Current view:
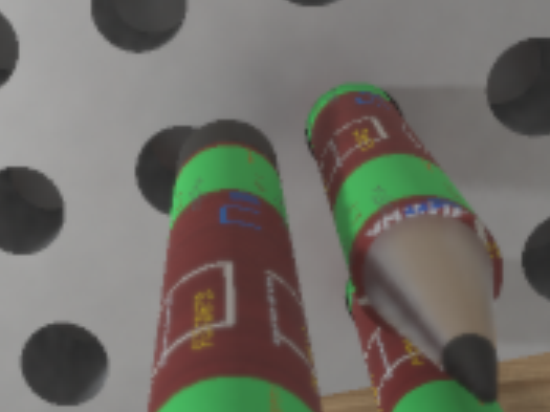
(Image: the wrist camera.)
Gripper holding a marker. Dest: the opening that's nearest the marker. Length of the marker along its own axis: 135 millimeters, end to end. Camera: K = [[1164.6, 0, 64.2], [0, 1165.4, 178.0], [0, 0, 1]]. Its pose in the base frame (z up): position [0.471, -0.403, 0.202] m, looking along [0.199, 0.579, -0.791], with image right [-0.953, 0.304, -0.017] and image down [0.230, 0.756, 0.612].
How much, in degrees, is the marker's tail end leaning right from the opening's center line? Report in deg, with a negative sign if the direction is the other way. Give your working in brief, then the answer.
Leading end at (227, 165)
50 mm back along its center line: (230, 296)
If it were straight, that would be at (220, 269)
The difference has a component of 10.9 px right
At about 9.84 px/mm, that's 10.9 / 9.84 = 1.1 mm
Its tail end leans asin(1.1 / 50) = 1° that way, so its leading end points left
=> +1
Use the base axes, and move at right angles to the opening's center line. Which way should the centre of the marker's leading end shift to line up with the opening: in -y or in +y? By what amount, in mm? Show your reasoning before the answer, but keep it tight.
Move right ≈ -7.3 mm, along [-0.96, 0.24, 0.12]
Move down in the image ≈ 6.0 mm, along [0.27, 0.87, 0.42]
y: -7.3 × 0.24 + 6.0 × 0.87 = 3.5 mm
=> +y, 3.5 mm
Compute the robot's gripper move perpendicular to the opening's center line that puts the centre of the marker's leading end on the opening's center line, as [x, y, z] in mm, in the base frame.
[8.7, 3.4, 1.6]
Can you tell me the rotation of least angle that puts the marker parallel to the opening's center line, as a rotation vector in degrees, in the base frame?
[3, 0, 0]
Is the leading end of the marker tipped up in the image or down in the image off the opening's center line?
up
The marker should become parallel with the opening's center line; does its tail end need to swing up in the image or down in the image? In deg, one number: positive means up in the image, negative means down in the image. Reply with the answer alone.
+3
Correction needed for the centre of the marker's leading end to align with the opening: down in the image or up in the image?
down
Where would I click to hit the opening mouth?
(182, 172)
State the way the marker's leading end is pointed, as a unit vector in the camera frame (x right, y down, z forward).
[0.13, -0.28, 0.95]
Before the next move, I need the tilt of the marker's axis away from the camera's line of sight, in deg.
16°
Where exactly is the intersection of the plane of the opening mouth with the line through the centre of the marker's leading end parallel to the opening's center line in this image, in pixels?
(228, 137)
